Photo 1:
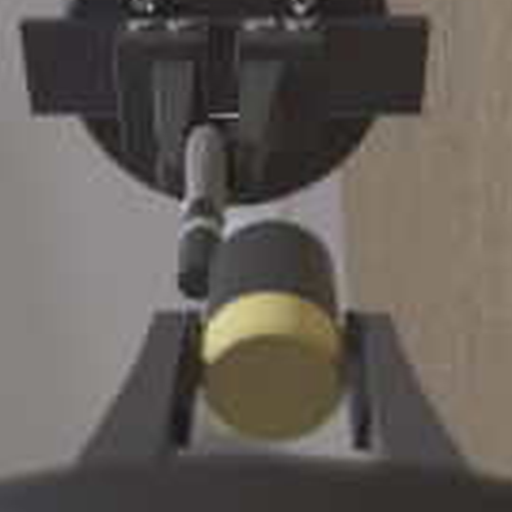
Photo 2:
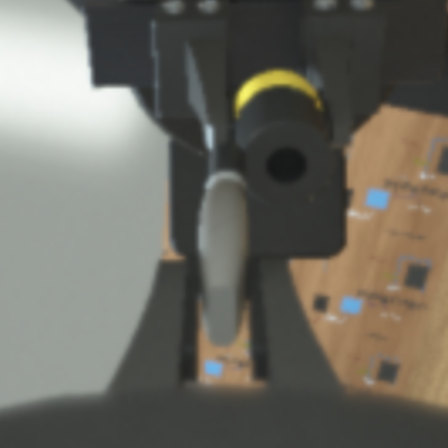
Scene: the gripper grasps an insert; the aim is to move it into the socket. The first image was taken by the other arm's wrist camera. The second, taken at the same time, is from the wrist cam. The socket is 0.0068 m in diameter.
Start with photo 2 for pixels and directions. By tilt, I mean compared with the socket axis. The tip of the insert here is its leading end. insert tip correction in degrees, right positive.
-2
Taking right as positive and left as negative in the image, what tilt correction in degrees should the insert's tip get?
-2°
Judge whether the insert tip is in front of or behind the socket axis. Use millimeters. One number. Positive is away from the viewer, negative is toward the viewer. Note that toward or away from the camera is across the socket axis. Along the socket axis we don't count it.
-2.7
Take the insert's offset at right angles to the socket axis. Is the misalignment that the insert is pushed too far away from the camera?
No
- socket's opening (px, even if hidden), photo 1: (272,273)
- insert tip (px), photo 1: (198,283)
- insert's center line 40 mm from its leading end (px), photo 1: (208,155)
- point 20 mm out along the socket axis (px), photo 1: (272,203)
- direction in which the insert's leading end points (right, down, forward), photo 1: [0.00, 0.51, -0.86]
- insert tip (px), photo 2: (227,157)
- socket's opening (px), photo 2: (286,165)
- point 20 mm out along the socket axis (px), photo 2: (297,228)
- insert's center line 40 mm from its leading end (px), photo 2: (221,309)
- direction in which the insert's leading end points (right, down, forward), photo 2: [0.07, -0.49, 0.87]
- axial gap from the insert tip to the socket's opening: 0.3 mm
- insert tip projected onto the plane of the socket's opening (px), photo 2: (227,156)
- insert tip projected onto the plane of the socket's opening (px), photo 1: (198,284)
